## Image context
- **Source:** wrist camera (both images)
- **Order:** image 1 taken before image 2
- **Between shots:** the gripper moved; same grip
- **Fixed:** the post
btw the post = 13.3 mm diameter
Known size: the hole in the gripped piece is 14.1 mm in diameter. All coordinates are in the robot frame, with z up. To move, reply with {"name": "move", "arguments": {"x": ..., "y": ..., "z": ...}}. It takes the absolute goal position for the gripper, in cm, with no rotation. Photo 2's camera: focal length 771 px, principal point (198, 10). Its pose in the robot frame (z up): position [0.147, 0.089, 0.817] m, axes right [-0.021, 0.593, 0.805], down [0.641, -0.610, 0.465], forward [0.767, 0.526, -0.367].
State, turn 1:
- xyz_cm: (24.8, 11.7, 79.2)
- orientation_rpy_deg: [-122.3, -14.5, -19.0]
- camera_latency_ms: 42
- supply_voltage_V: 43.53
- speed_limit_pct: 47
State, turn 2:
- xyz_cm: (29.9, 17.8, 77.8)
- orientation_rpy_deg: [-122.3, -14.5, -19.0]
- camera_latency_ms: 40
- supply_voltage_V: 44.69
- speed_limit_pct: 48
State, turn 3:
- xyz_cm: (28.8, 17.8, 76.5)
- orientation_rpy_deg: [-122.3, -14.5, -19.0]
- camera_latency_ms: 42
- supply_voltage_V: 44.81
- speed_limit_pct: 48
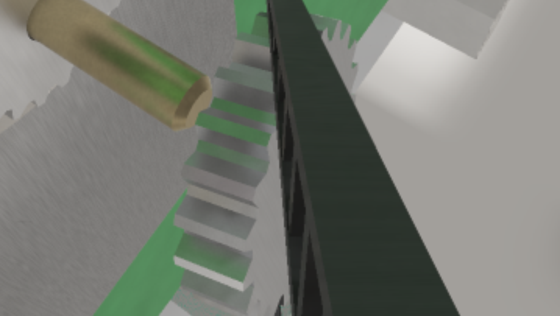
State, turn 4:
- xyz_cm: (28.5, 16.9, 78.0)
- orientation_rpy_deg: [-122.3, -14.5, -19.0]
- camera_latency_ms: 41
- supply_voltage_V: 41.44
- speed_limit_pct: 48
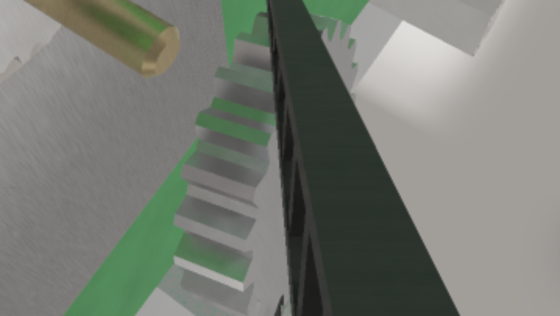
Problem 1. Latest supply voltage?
41.44 V
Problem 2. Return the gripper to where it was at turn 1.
{"name": "move", "arguments": {"x": 24.8, "y": 11.7, "z": 79.2}}
